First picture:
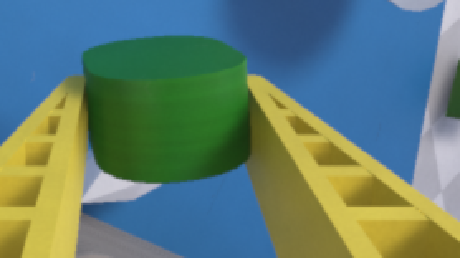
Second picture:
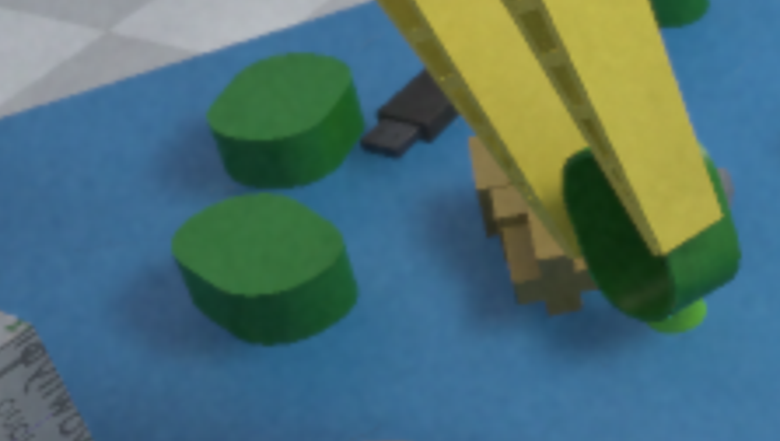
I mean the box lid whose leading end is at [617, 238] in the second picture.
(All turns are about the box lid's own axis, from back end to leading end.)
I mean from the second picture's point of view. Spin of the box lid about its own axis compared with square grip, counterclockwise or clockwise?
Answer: Clockwise

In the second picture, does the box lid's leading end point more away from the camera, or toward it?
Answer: Toward
